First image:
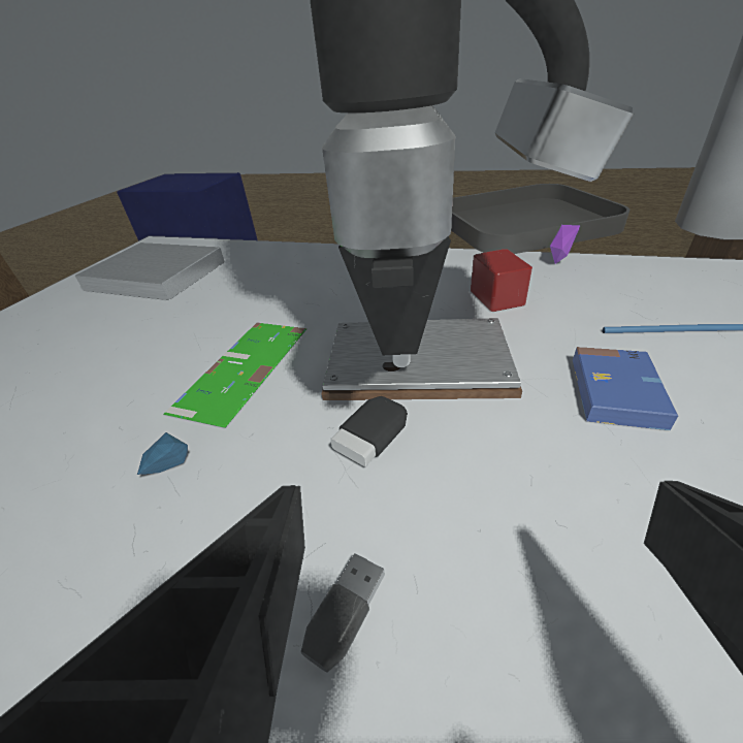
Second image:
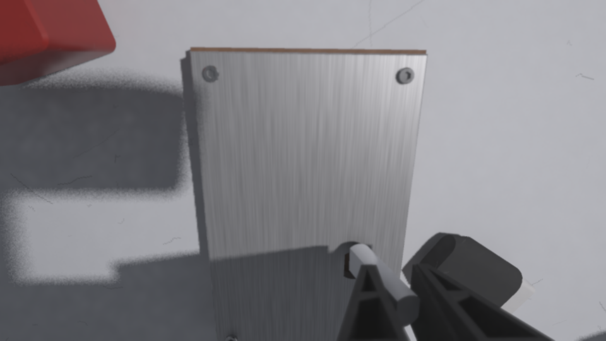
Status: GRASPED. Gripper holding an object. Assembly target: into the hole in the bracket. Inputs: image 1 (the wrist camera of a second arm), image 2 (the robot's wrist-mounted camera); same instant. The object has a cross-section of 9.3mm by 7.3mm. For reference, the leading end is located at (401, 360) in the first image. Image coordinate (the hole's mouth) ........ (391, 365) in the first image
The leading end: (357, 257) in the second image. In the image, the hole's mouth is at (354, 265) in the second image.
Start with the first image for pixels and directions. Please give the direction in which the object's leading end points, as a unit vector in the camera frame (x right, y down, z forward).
[0.08, 0.55, 0.83]

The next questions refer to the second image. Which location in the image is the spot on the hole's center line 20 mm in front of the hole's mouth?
(365, 309)

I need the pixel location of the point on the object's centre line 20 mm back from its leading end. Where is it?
(394, 298)

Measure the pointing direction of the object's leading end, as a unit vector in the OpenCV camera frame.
[-0.32, -0.29, 0.90]

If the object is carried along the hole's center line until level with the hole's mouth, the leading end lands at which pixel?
(355, 251)

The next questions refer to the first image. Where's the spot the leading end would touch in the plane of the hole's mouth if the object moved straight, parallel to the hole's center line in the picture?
(401, 365)

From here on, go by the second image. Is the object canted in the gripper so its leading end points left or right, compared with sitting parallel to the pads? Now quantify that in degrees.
Left, 18.1°

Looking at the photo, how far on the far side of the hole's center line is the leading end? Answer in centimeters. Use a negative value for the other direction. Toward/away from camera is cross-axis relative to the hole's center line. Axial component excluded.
-0.5

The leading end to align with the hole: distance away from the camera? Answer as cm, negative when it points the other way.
0.5

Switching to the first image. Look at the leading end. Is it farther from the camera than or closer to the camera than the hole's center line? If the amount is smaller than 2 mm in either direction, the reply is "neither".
neither
